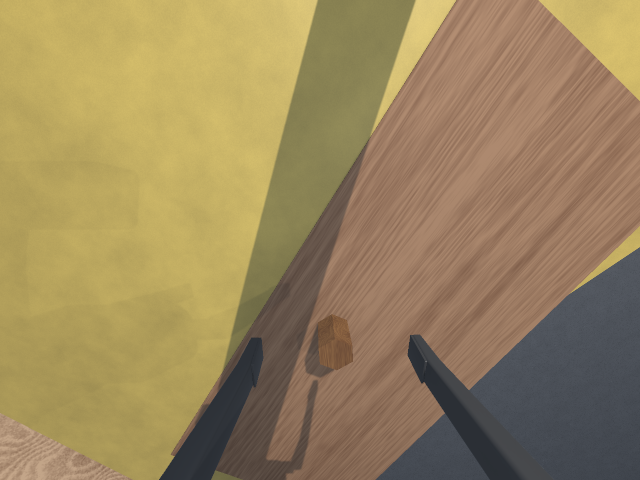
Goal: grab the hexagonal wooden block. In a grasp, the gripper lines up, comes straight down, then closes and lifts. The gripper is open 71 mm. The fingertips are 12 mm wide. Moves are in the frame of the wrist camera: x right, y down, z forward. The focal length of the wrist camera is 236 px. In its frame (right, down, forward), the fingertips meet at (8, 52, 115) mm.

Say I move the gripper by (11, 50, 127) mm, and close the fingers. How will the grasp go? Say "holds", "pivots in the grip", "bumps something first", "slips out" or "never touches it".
holds
